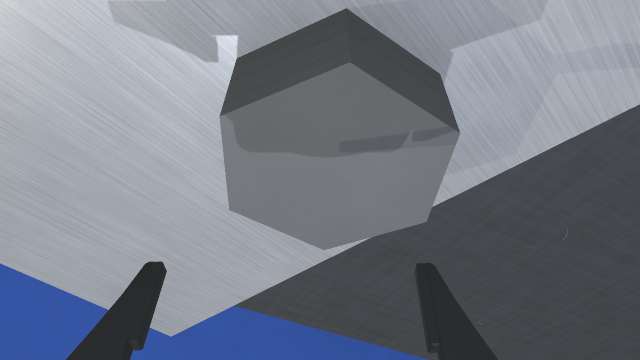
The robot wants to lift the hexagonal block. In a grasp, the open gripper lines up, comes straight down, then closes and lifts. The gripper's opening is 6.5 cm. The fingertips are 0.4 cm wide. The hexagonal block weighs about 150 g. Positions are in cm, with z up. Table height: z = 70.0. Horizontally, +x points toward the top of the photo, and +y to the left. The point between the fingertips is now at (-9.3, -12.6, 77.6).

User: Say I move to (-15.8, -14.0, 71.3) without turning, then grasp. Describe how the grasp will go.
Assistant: The fingers miss it, and close on air.
